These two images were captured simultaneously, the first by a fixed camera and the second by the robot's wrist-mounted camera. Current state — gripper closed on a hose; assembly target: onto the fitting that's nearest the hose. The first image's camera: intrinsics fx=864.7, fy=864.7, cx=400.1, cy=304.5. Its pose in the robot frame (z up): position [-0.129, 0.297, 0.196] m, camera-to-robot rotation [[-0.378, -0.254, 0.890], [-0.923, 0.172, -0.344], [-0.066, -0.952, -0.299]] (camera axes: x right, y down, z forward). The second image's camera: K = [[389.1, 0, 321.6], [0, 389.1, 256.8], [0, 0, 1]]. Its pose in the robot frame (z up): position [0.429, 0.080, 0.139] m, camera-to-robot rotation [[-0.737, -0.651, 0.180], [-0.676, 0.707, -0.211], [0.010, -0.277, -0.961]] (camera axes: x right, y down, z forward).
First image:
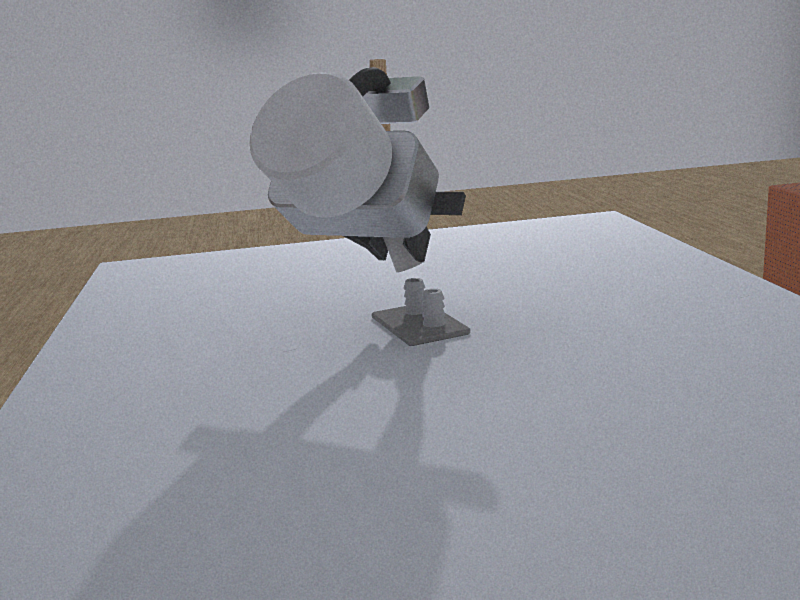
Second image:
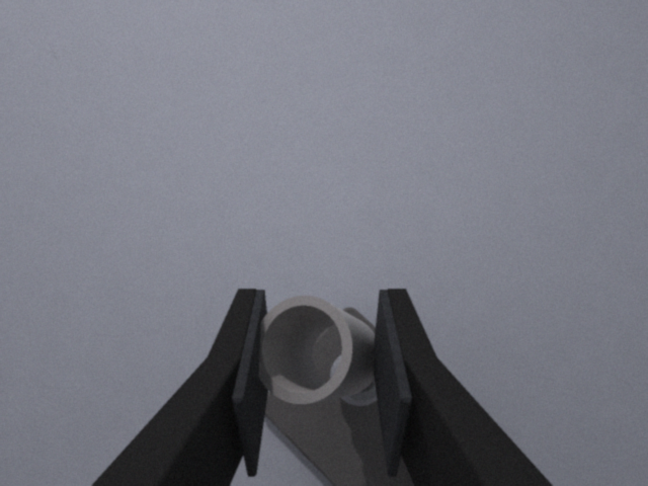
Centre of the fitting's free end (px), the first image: [413, 280]
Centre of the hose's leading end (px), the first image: [409, 267]
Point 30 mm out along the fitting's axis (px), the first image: [411, 239]
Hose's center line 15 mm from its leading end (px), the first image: [402, 248]
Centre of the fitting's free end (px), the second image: [361, 377]
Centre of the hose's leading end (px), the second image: [342, 355]
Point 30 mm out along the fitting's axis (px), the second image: [377, 379]
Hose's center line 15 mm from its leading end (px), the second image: [324, 351]
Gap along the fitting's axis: 7.5 mm
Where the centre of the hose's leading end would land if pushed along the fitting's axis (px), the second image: [340, 356]
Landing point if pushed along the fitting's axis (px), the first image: [410, 277]
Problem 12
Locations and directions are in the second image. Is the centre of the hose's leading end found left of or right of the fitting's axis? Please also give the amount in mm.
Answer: 5.6 mm left
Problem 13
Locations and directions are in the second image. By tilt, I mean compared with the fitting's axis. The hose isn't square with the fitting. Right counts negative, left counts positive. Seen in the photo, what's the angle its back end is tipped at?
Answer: 19°
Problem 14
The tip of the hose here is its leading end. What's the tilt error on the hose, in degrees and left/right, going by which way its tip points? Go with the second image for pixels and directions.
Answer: 19° right
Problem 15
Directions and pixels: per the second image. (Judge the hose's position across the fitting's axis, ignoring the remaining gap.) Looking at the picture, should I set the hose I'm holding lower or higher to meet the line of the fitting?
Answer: lower
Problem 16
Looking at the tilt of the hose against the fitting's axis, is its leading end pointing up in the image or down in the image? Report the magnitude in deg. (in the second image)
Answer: 1 degree down
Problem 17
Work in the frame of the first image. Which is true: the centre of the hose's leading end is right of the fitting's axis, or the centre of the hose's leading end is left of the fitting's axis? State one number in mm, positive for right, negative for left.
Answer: -2.7
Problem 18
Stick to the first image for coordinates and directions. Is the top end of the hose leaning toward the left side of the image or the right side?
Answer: Left side
